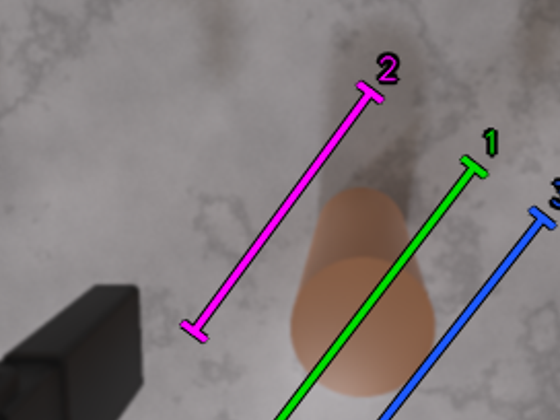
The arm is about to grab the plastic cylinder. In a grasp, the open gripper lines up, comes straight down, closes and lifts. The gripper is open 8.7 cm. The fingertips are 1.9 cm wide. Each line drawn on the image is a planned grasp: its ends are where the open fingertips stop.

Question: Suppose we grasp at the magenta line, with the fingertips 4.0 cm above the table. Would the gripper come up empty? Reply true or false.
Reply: true
